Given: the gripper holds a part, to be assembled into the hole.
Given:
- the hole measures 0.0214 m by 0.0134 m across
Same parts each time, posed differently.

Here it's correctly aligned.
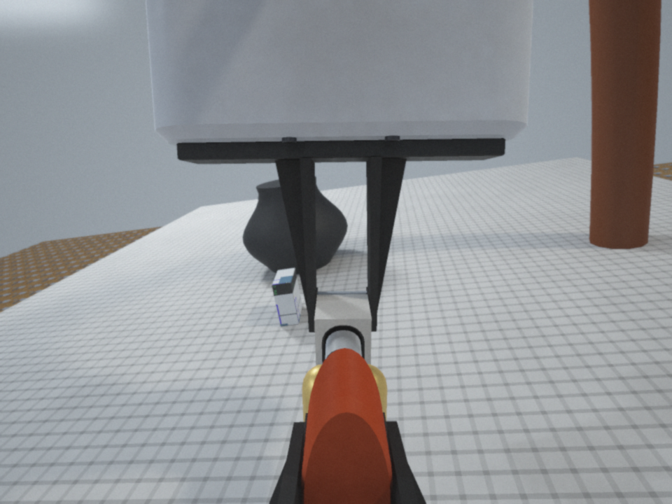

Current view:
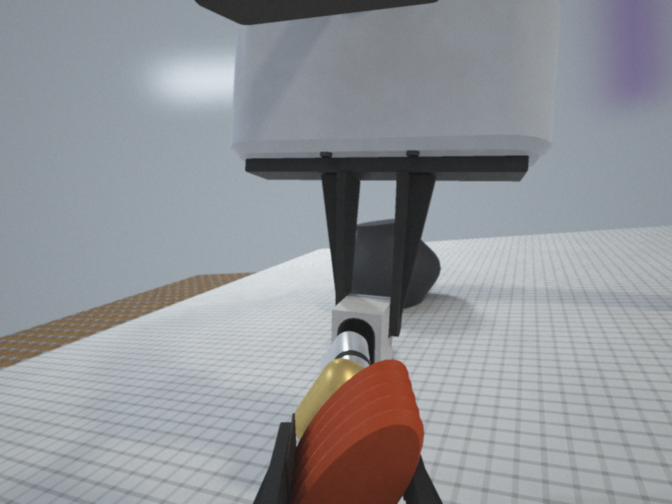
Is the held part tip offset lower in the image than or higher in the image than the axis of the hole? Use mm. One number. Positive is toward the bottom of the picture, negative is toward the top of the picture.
-2.1
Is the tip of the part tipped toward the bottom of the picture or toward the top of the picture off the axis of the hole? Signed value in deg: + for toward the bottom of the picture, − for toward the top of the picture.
-8
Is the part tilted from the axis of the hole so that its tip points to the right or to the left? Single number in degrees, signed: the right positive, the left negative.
-18

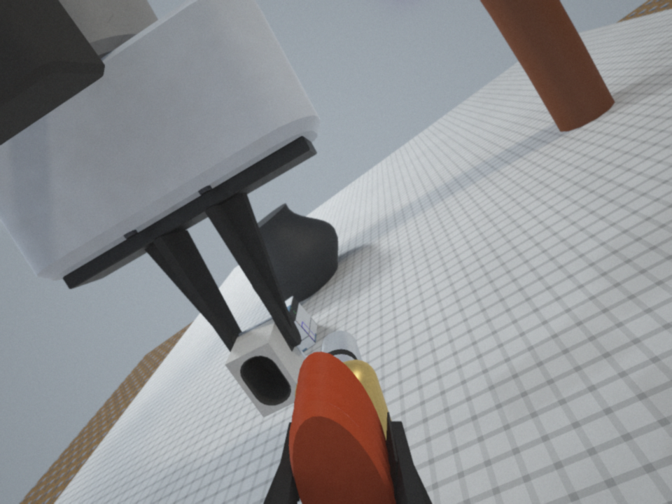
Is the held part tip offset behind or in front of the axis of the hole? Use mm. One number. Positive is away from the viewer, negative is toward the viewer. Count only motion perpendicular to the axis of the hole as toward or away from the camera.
-21.4
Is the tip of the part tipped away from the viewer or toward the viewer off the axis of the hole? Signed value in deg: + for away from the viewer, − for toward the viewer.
0
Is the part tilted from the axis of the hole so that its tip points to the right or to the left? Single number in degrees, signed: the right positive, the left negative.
0

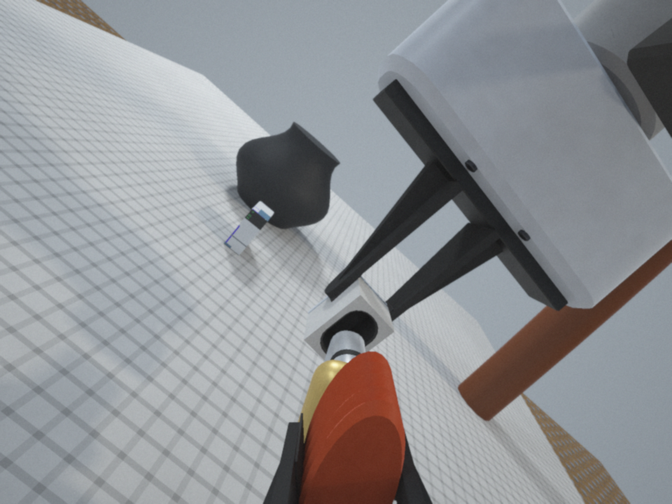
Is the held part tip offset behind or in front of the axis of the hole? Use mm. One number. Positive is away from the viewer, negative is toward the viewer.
2.4
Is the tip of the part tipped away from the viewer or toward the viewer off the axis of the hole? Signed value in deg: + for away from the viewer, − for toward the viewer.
0
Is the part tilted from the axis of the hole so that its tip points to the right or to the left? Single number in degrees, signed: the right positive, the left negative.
0

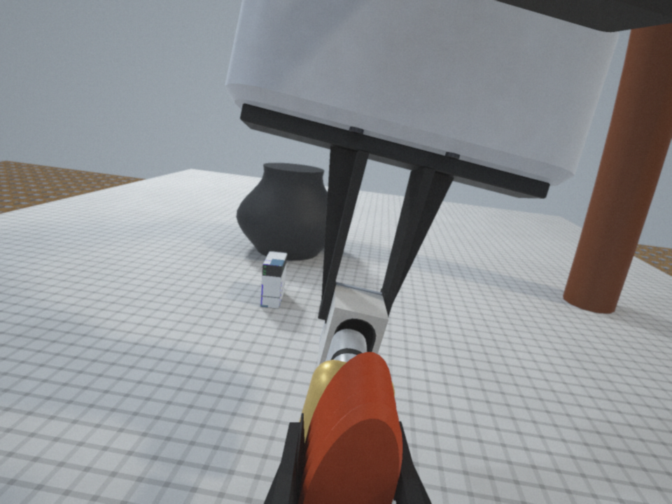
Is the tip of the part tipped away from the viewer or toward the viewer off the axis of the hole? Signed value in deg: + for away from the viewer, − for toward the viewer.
-1
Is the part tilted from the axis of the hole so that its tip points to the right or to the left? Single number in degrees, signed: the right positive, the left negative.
1

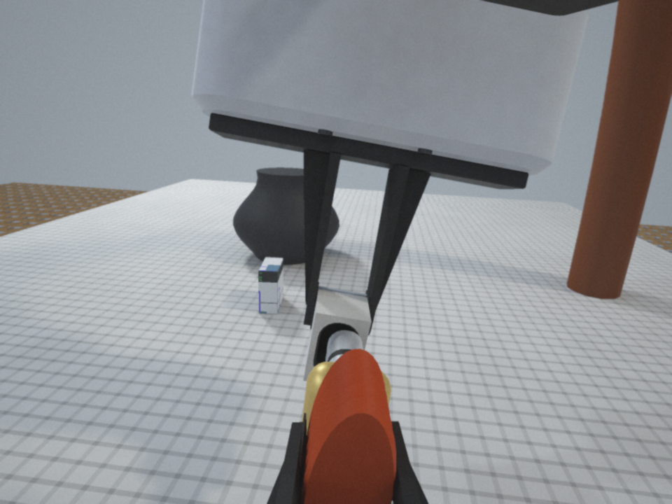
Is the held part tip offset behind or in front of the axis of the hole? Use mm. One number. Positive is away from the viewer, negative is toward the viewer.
0.2
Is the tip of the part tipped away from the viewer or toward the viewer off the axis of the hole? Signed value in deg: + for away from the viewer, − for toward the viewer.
0
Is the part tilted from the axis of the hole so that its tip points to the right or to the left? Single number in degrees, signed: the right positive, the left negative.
0
